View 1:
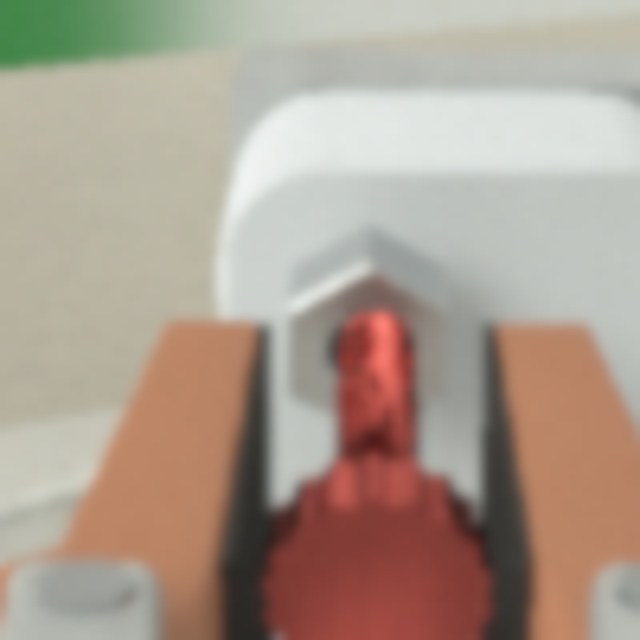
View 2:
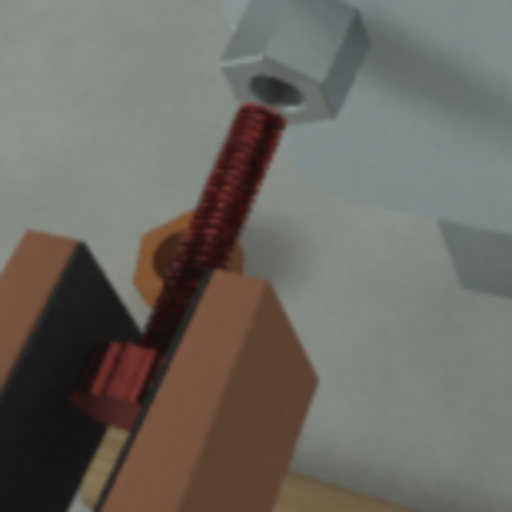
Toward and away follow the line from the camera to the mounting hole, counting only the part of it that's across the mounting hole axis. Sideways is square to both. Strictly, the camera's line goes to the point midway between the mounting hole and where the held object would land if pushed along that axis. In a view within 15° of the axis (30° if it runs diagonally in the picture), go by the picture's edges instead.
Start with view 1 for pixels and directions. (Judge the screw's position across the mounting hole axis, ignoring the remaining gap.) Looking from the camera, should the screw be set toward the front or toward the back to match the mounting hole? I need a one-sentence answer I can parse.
It should be set toward the back.
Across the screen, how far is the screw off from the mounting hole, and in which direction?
1 mm to the right
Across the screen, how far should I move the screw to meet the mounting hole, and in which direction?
1 mm to the left
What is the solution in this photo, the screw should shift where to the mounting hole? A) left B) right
A
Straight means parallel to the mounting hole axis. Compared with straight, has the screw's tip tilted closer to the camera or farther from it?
Closer to the camera.
